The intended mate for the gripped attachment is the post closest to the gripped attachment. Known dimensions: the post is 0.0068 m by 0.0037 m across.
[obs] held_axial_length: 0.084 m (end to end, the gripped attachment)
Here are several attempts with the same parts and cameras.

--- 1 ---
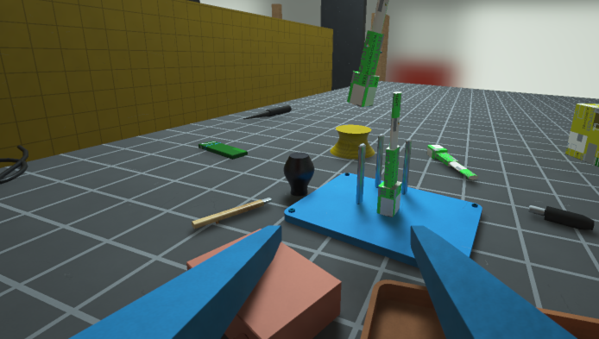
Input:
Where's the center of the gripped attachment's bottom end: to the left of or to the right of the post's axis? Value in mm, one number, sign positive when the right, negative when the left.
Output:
-3.1
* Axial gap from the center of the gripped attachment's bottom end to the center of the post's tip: 28.8 mm

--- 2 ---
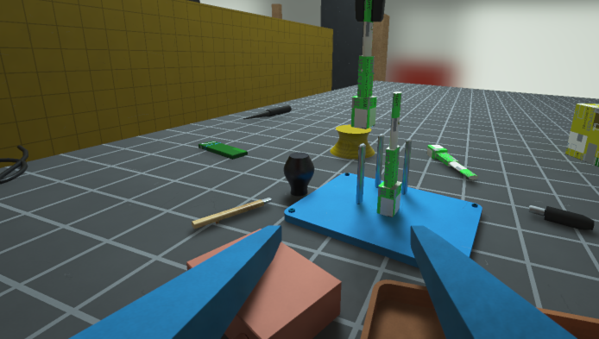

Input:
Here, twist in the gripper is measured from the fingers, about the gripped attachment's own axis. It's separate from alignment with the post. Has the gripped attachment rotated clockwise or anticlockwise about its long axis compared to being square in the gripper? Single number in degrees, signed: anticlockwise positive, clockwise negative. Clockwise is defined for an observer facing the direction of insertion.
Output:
0

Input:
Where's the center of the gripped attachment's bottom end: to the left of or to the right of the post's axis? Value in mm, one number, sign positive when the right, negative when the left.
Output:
0.0
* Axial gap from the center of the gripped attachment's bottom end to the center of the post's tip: 13.3 mm

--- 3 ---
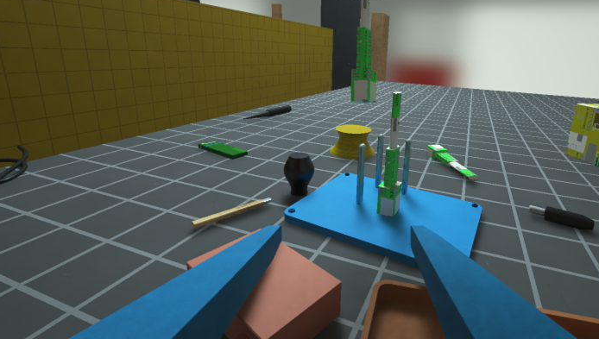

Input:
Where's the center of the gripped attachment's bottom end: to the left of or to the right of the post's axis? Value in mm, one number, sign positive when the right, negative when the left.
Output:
-0.6
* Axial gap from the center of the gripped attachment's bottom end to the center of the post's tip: 31.1 mm

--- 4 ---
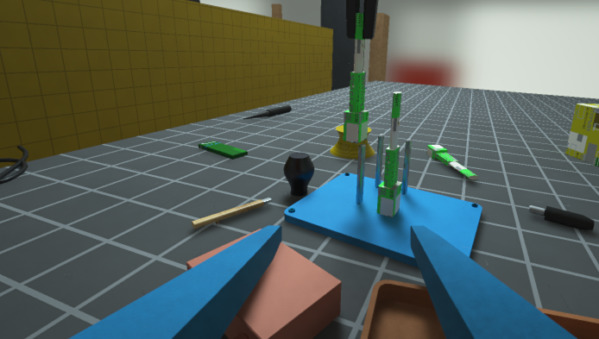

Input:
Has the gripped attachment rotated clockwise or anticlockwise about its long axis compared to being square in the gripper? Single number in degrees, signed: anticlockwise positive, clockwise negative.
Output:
-6

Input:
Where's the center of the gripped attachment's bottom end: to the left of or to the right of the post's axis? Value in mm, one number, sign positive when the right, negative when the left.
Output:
-5.1
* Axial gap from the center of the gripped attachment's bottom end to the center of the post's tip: 2.6 mm

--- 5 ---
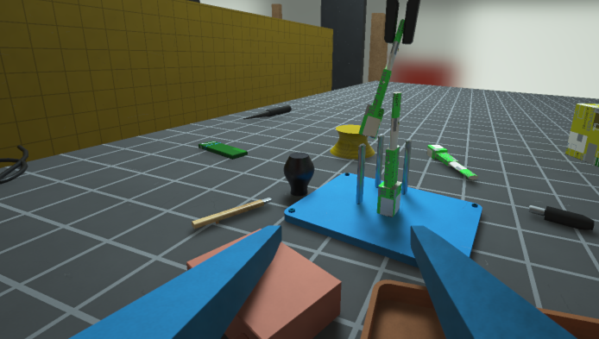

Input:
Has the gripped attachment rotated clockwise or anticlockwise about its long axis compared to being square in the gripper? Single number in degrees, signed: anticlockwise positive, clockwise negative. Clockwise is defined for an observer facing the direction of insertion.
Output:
15

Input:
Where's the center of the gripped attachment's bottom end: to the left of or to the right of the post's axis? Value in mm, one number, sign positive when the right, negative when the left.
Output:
3.2
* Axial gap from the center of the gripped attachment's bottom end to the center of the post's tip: 6.6 mm

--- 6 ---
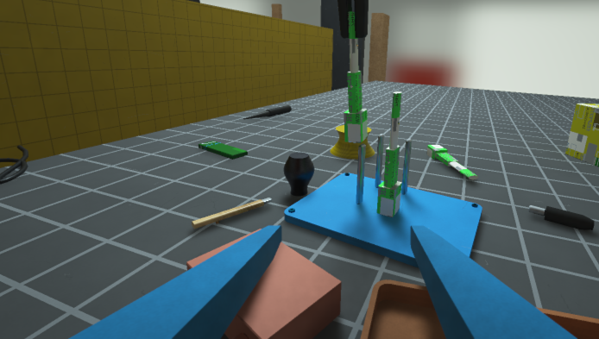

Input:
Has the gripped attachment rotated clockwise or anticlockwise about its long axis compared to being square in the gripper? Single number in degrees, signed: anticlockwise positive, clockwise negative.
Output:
14

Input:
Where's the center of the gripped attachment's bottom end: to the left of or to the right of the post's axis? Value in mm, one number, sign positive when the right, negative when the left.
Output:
-4.3
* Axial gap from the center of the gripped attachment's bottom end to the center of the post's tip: 3.1 mm

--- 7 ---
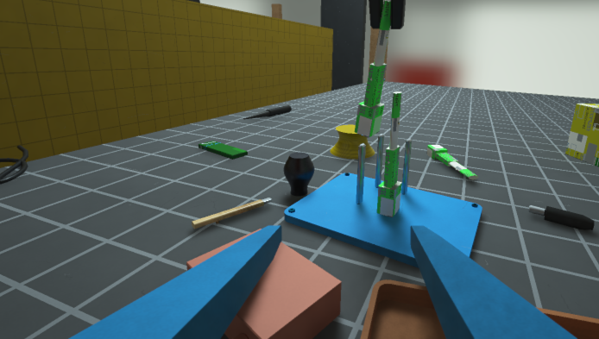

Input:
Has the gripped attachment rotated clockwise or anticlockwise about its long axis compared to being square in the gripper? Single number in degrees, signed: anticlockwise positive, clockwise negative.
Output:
-5

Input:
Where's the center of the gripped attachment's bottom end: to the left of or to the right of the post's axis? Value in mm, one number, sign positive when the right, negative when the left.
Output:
2.7
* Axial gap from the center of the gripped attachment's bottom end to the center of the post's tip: 9.8 mm

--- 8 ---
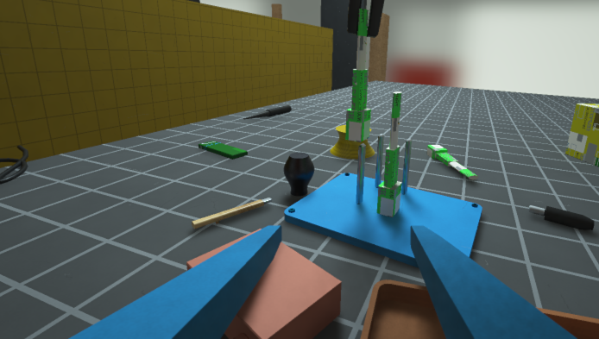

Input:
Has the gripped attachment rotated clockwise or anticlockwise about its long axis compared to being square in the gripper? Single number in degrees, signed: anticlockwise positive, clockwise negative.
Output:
-30

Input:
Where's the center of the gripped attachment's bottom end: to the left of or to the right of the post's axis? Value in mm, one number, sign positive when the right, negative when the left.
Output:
-3.5
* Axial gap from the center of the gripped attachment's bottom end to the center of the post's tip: 4.7 mm
